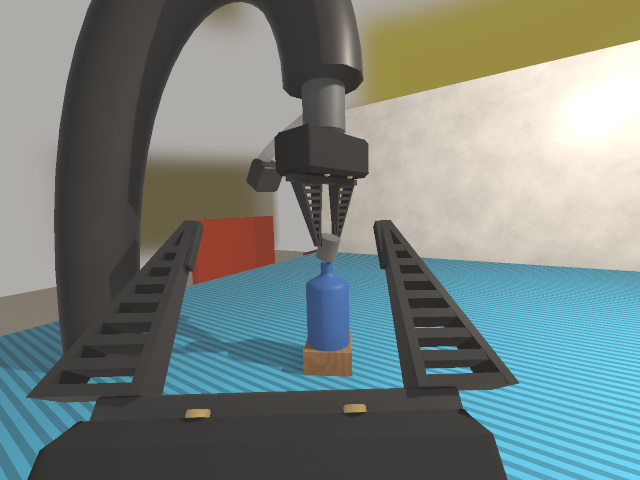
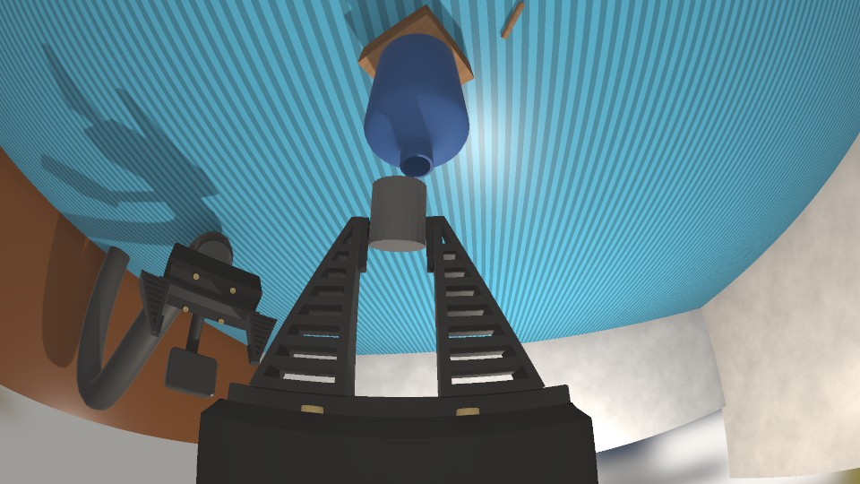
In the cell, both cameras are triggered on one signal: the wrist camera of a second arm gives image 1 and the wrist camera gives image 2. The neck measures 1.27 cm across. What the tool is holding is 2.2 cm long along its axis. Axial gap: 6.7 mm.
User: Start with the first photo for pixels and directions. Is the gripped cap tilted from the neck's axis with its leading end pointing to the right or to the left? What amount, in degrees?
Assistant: left, 15 degrees

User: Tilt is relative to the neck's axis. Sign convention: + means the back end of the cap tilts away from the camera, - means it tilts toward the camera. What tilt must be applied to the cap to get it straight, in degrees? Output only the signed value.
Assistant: +15

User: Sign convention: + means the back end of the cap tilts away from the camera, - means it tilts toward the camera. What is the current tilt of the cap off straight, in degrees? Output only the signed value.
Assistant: -15

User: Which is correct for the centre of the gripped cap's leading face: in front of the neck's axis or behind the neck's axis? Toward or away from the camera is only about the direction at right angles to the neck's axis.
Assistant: in front

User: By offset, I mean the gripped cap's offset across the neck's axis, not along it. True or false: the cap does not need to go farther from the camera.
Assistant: False

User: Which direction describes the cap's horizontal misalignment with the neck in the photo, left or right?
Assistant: Left

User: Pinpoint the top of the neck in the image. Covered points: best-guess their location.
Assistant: (326, 262)

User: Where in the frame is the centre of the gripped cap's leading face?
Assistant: (325, 257)

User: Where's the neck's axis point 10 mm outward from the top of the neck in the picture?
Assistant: (326, 253)

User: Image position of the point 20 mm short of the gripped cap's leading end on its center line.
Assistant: (330, 239)

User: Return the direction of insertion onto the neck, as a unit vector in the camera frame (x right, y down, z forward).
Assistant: [0.03, 0.99, 0.12]

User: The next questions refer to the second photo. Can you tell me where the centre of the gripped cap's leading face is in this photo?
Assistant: (399, 186)

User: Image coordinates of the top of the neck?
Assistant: (416, 166)

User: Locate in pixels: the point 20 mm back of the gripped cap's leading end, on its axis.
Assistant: (397, 239)

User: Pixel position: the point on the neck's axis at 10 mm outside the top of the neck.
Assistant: (416, 185)

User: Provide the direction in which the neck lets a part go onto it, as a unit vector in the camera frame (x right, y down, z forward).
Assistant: [-0.03, -0.83, 0.56]

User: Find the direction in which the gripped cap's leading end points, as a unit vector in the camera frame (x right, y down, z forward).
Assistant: [0.01, -0.97, 0.23]

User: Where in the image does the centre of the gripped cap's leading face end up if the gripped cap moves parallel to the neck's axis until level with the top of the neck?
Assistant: (400, 174)

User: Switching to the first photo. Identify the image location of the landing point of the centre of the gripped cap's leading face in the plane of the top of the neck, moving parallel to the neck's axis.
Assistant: (325, 264)

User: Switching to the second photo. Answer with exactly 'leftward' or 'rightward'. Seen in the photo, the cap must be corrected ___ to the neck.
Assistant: rightward

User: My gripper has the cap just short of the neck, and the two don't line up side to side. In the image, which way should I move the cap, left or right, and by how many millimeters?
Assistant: Right, 6 mm

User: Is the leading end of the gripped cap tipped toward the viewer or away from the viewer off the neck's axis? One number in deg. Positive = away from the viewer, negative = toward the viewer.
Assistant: -21

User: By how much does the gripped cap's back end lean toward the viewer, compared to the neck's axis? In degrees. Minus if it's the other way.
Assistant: -21
